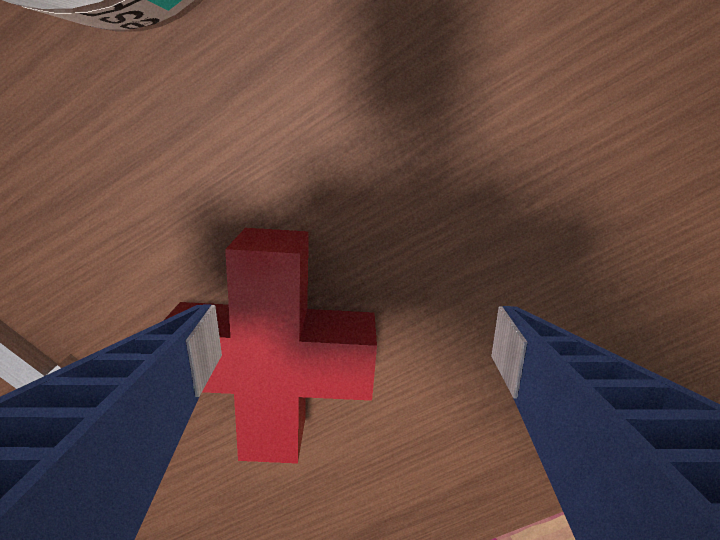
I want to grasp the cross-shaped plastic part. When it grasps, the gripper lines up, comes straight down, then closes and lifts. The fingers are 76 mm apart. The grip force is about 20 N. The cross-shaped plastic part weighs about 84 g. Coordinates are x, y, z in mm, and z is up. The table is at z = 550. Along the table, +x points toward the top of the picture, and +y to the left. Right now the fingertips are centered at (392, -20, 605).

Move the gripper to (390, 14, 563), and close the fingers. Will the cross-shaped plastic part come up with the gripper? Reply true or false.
true

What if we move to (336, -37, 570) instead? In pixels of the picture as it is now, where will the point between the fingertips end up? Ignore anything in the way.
(400, 407)

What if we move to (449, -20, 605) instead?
(356, 107)

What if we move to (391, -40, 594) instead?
(425, 313)

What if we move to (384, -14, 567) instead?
(340, 295)
